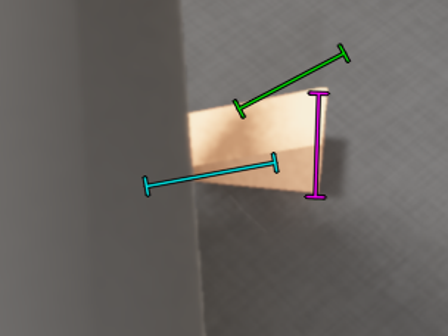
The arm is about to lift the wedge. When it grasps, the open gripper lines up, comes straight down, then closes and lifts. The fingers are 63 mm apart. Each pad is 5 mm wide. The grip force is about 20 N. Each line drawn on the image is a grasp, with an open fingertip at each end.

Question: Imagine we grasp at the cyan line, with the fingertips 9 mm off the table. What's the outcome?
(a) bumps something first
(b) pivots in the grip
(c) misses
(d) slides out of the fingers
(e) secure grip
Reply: a
